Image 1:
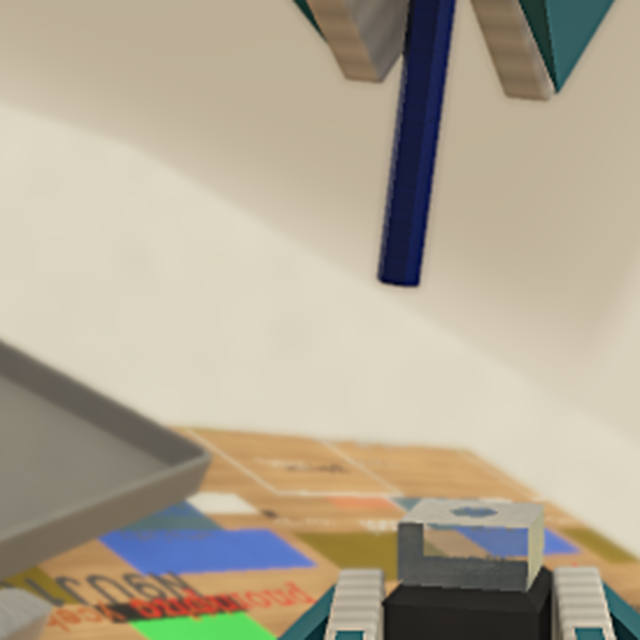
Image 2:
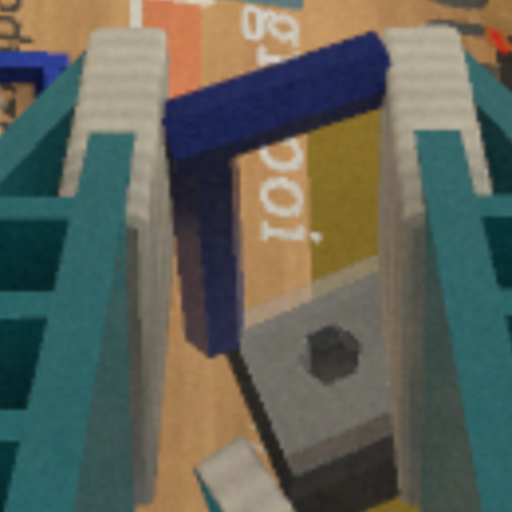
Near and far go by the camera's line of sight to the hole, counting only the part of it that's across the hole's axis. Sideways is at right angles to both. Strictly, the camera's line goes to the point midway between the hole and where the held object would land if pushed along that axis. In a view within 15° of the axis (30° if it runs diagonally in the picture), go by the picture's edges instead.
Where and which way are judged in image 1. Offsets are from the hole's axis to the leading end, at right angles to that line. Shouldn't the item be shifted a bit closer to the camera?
No
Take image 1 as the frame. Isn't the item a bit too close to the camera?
Yes
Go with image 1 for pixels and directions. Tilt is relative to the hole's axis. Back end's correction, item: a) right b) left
b
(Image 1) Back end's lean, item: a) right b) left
a
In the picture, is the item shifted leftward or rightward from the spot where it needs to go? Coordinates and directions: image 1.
It's shifted leftward.
